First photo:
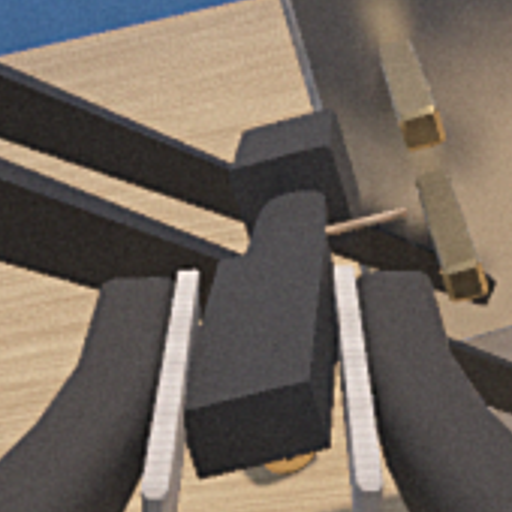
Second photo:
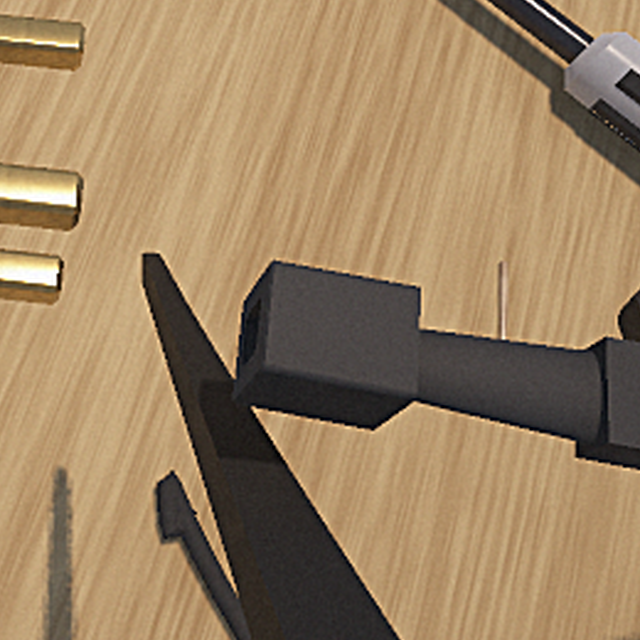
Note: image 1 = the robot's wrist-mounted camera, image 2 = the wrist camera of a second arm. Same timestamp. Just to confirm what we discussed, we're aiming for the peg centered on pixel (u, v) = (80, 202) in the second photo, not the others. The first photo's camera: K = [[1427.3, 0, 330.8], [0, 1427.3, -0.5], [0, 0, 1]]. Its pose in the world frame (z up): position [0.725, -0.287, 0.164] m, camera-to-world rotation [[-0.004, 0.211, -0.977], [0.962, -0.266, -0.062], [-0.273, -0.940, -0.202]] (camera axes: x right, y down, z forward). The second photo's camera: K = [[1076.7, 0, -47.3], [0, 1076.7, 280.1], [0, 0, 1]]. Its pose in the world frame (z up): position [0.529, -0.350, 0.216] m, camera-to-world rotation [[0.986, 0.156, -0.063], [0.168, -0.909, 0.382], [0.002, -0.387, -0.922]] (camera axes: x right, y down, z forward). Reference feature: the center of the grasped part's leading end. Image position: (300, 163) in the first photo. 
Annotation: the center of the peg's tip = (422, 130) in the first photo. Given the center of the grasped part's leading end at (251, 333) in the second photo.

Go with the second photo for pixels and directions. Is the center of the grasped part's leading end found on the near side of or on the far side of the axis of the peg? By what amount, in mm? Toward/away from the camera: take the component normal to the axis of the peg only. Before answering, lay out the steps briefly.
The second photo: leading end at (251, 333), peg at (80, 202)
The first photo: leading end at (300, 163), peg at (422, 130)
Let g be the gap along the axis, d the offset away from the second photo's camera, and s the offset downward in the second photo
s ≈ 12.2 mm
In the second photo it looks 19.4 mm out along the axis: 1.0 g - 0.06 d = 19.4
In the first photo it looks -1.1 mm out along the axis: 0.3 g + 0.89 d + 0.35 s = -1.1
Solving: g = 18.7 mm, d = -12.3 mm
=> 12.3 mm to the near side
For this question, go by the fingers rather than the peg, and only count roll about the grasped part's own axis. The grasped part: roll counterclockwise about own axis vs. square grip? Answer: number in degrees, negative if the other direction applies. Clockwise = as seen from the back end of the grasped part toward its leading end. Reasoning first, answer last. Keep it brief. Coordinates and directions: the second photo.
Across its leading end, its midline runs from (245, 388) to (256, 279)
Square in the fingers, that would run from (249, 381) to (252, 287)
So it's rolled about 15° counterclockwise
=> 15
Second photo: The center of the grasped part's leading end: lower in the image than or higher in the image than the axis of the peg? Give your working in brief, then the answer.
Leading end at (251, 333), peg at (80, 202)
Gap along the axis ≈ 18.6 mm
Pushed straight on, it lands at (74, 312)
Its miss has a component of 109.7 px toward the bottom of the picture
Scale that way ≈ 8.97 px/mm
Offset = 109.7 / 8.97 = 12.2 mm
=> lower
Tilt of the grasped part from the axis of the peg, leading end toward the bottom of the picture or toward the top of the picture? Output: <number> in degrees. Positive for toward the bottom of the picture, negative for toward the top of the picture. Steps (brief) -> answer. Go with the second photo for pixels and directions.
Leading end at (251, 333)
30 mm back along its center line: (542, 388)
If it were straight, that would be at (541, 367)
The difference has a component of 20.3 px toward the bottom of the picture
At about 9.65 px/mm, that's 20.3 / 9.65 = 2.1 mm
Its back end leans asin(2.1 / 30) = 4° that way, so its leading end points toward the top of the picture
=> -4
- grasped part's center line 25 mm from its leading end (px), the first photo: (287, 238)
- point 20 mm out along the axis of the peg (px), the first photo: (438, 176)
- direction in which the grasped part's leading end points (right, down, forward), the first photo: [0.04, -0.22, 0.98]
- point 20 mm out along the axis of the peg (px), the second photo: (252, 221)
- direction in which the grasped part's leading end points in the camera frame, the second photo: [-0.98, -0.19, 0.08]
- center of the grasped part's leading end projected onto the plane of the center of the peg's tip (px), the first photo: (298, 121)
